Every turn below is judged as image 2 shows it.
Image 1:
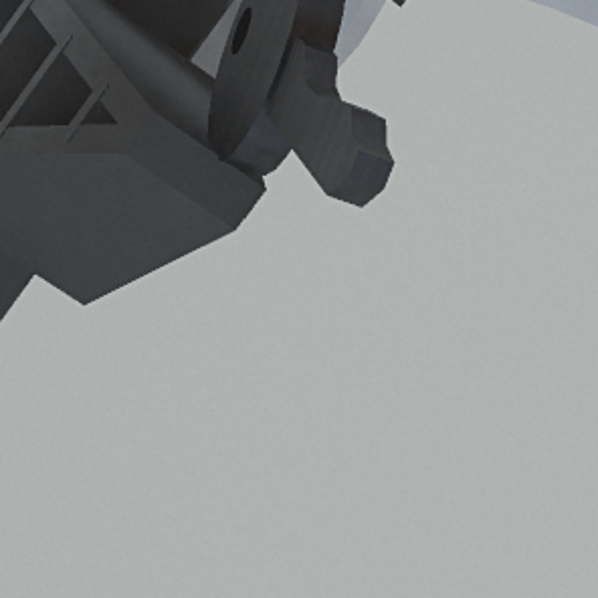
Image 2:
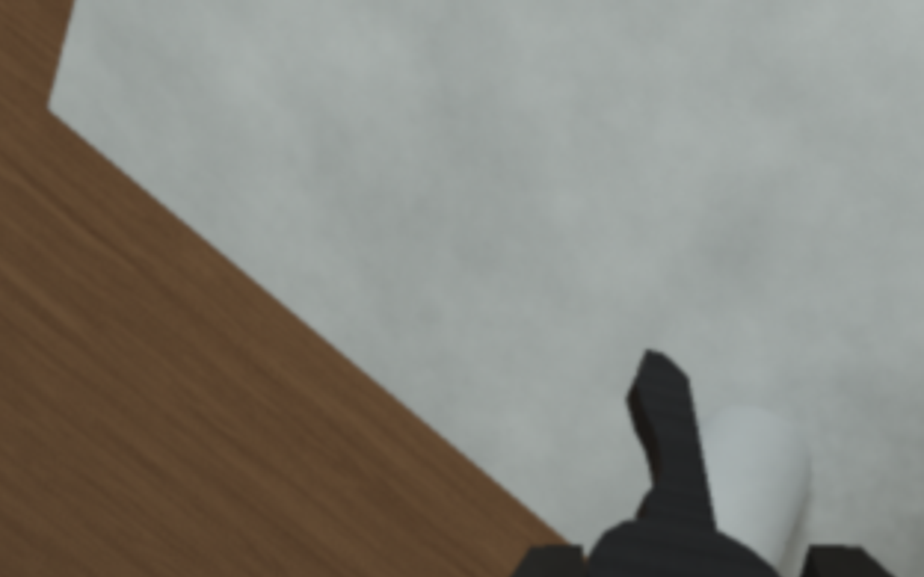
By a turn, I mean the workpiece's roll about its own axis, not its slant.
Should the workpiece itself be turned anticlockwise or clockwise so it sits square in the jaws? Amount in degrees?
Anticlockwise, 15°
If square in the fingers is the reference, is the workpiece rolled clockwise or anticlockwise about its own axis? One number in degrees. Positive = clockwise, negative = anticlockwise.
15
